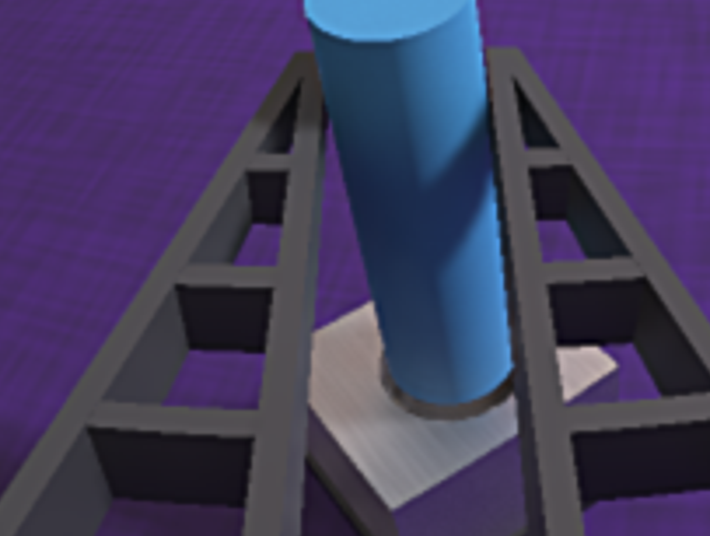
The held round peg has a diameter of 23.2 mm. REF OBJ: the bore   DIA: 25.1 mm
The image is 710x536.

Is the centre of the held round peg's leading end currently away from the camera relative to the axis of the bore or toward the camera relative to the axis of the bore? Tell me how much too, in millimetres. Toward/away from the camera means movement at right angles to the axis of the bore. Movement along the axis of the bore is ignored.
Toward, 1 mm
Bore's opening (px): [453, 361]
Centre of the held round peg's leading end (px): [451, 353]
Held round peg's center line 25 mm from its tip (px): [435, 264]
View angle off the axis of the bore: 37°
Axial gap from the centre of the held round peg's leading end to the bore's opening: 4 mm
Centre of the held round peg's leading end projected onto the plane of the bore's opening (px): [453, 364]
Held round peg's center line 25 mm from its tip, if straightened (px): [435, 264]
